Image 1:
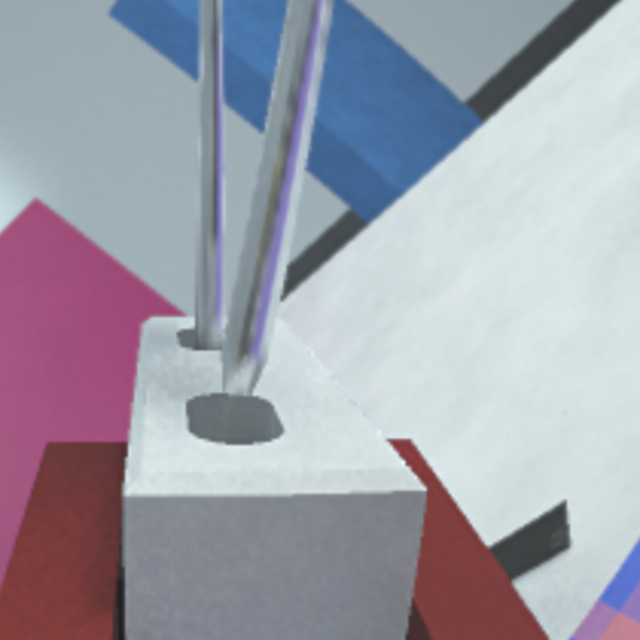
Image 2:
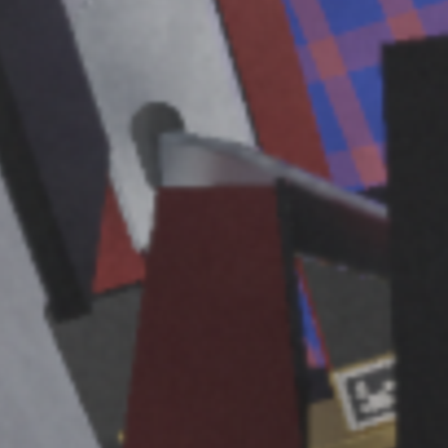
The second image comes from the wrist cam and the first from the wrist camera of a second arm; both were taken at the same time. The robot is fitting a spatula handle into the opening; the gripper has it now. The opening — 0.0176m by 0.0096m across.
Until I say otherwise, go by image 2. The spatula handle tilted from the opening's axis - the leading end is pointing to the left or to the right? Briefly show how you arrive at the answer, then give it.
Leading end at (168, 163)
50 mm back along its center line: (226, 185)
If it were straight, that would be at (174, 278)
The difference has a component of 56.3 px to the right
At about 7.77 px/mm, that's 56.3 / 7.77 = 7.2 mm
Its rear end leans asin(7.2 / 50) = 8° that way, so its leading end points to the left
So: Left
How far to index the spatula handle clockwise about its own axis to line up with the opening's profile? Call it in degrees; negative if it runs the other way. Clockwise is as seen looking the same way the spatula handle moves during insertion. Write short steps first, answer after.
Across its leading end, its midline runs from (167, 142) to (169, 184)
Matched to the opening, that would run from (162, 143) to (175, 183)
So it's rolled about 15° clockwise
So: -15
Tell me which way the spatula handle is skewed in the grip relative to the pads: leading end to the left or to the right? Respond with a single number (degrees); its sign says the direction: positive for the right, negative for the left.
-12
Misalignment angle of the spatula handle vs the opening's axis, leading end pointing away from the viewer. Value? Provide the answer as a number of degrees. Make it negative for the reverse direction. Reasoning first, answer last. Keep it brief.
Leading end at (168, 163)
50 mm back along its center line: (226, 185)
If it were straight, that would be at (174, 278)
The difference has a component of 85.5 px toward the viewer
At about 7.3 px/mm, that's 85.5 / 7.3 = 11.7 mm
Its rear end leans asin(11.7 / 50) = 14° that way, so its leading end points away from the viewer
So: 14
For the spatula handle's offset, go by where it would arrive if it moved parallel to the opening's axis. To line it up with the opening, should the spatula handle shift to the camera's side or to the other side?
the camera's side
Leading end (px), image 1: (237, 393)
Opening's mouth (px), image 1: (232, 416)
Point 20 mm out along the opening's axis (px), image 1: (236, 221)
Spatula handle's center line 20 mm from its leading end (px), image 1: (276, 200)
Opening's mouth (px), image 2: (164, 149)
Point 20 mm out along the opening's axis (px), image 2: (165, 186)
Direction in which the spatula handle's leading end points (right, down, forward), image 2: [-0.20, 0.05, 0.98]
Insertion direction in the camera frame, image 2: [-0.07, -0.20, 0.98]
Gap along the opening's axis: 2.9 mm
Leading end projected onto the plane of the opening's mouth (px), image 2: (168, 158)
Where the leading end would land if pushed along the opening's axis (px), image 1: (236, 421)
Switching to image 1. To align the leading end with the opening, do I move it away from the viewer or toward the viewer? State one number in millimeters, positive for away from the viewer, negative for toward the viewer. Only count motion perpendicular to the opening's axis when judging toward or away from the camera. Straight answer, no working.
1.7
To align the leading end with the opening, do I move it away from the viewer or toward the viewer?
Away
